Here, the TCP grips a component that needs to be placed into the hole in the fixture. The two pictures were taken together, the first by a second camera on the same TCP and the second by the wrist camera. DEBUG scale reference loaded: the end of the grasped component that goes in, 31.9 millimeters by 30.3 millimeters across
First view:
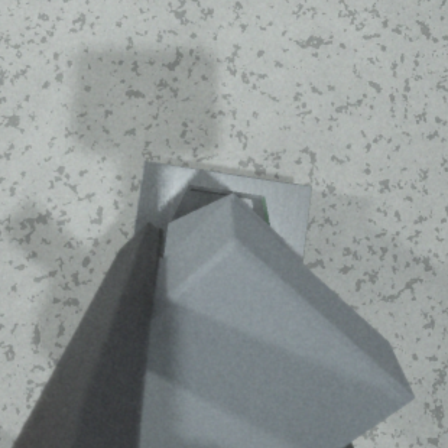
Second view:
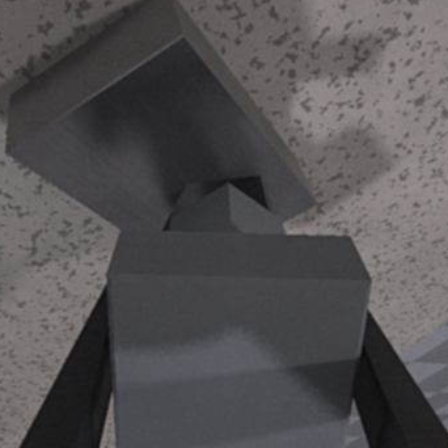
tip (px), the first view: (223, 247)
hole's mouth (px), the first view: (219, 243)
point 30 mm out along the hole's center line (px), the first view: (235, 253)
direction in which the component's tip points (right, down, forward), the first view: [0.02, -0.34, 0.94]
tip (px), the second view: (226, 234)
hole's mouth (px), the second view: (220, 214)
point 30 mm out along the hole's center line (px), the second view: (248, 304)
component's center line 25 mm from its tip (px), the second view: (228, 289)
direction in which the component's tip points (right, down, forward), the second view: [0.02, -0.34, 0.94]
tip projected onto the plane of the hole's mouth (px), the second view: (219, 213)
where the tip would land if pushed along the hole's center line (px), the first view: (219, 245)

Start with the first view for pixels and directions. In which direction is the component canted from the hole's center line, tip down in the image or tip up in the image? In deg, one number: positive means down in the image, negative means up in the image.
-26.4

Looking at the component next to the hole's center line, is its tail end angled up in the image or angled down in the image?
down

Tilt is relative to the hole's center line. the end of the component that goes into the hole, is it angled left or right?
right

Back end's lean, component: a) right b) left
b
